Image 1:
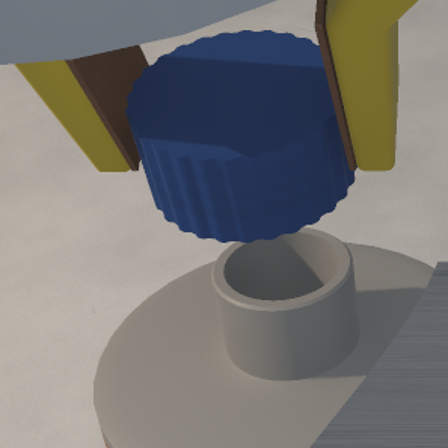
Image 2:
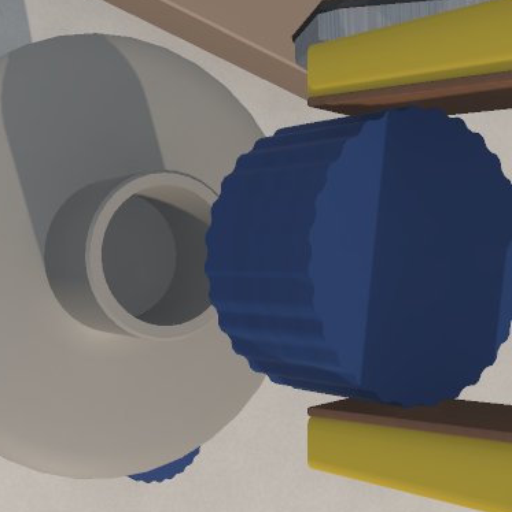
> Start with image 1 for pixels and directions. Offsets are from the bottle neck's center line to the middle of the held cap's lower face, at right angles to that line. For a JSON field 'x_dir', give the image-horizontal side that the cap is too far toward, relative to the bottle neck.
left
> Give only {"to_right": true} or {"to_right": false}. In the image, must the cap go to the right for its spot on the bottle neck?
{"to_right": true}
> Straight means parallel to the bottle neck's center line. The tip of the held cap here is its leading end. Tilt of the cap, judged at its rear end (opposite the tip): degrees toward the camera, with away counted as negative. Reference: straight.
8.4°
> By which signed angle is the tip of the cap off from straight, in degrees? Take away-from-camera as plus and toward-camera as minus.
+8.4°
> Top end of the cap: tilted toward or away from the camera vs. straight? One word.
toward
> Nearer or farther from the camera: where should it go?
farther
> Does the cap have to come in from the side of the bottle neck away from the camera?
No
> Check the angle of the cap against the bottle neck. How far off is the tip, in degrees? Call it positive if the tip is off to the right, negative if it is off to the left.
+2.4°
